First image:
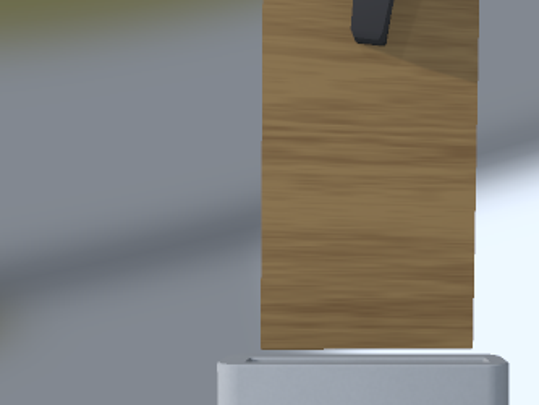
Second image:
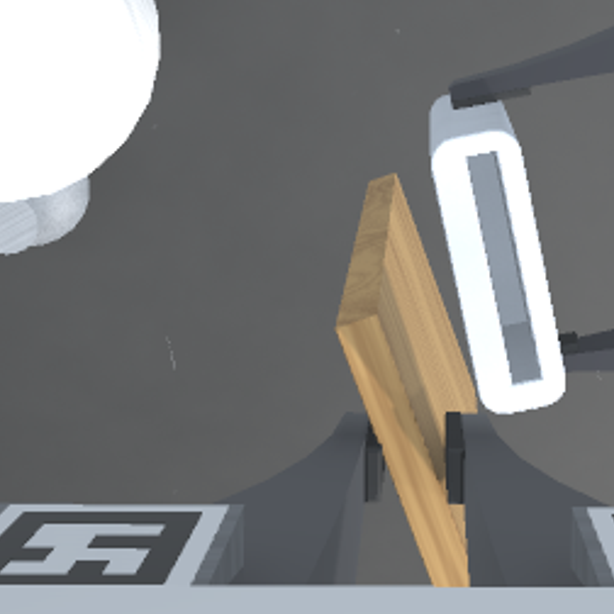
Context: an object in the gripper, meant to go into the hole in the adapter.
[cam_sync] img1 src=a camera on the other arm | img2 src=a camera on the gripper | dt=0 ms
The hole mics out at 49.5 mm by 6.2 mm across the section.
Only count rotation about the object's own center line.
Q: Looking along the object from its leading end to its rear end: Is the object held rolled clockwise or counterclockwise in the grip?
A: clockwise
